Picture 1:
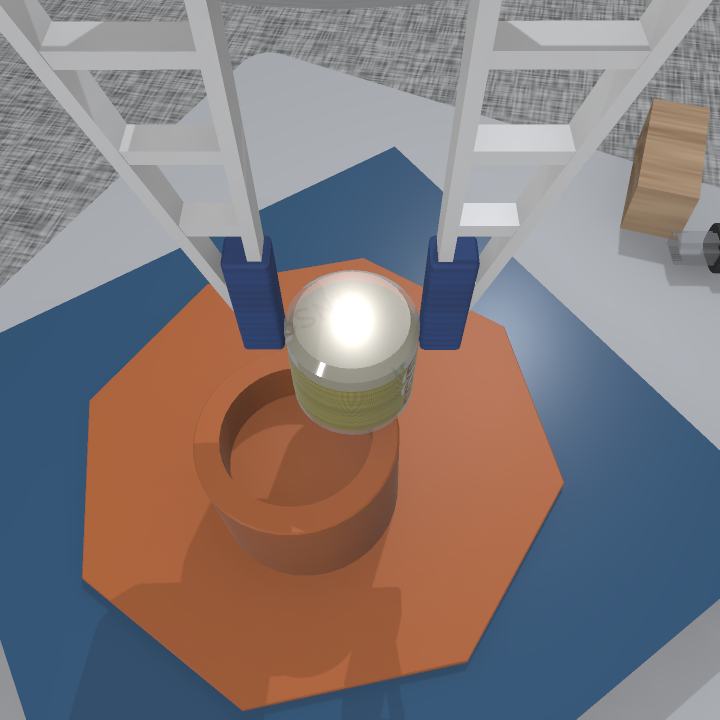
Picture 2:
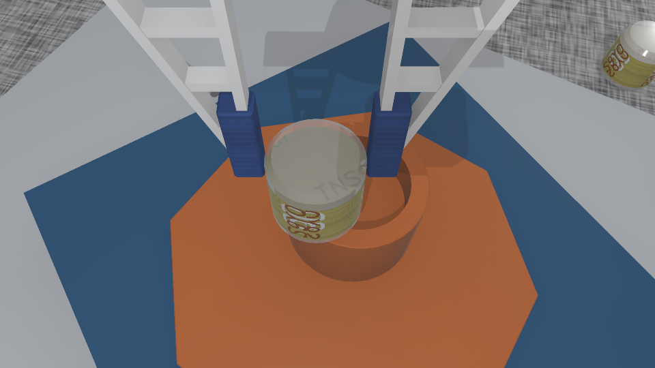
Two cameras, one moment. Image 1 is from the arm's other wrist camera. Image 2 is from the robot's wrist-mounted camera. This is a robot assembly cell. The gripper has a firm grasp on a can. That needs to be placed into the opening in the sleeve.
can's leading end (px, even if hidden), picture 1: (353, 384)
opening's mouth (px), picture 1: (296, 432)
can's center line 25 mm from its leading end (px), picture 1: (352, 324)
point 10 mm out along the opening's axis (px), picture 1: (290, 411)
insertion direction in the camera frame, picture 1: [0.04, 0.54, 0.84]
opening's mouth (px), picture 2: (357, 180)
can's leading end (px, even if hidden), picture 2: (316, 205)
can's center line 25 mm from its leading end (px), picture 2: (315, 159)
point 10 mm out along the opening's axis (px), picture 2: (360, 163)
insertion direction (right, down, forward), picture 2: [-0.03, 0.49, 0.87]
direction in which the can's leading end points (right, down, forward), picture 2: [0.00, 0.52, 0.86]
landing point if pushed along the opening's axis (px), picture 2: (316, 209)
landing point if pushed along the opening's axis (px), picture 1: (354, 390)
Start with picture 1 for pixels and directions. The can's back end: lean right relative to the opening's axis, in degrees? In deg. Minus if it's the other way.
1
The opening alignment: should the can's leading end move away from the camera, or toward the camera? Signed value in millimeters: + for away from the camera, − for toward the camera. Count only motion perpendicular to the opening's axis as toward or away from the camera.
-8.3
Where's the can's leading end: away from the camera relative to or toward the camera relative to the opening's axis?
away
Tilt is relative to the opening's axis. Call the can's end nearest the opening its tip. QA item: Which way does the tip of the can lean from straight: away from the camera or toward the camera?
The tip leans 2° away from the camera.
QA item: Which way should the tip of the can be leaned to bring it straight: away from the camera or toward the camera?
The tip should be leaned 2° toward the camera.
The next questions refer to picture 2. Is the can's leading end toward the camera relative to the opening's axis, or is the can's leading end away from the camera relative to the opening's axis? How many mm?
toward, 12.2 mm
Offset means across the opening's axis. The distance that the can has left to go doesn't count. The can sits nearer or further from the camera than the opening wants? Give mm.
Nearer, 12.2 mm.
